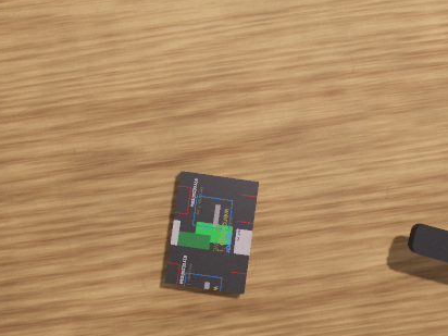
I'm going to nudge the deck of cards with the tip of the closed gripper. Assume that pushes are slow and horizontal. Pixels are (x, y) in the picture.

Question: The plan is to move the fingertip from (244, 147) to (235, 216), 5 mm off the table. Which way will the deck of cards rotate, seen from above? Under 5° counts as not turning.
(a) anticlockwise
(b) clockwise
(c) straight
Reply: b

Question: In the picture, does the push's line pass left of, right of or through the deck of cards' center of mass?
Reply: Right of it

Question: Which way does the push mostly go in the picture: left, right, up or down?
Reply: down
